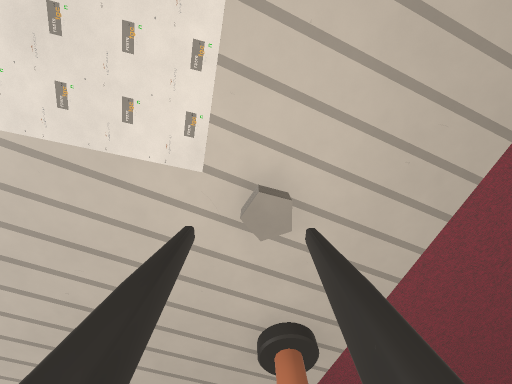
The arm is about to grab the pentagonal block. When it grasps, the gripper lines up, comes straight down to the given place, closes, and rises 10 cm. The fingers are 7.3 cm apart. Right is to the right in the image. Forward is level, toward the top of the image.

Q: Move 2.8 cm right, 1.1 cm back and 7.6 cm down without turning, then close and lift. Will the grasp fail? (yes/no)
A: no

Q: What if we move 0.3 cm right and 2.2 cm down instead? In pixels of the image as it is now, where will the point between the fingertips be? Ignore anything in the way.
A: (255, 218)

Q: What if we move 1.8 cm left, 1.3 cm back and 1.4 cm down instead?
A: (226, 238)

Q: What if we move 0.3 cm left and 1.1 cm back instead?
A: (246, 247)

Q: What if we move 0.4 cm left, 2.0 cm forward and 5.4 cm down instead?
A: (246, 181)

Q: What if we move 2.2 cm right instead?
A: (283, 233)

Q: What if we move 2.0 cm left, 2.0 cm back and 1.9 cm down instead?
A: (225, 243)

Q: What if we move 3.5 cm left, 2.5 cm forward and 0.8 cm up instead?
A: (187, 204)
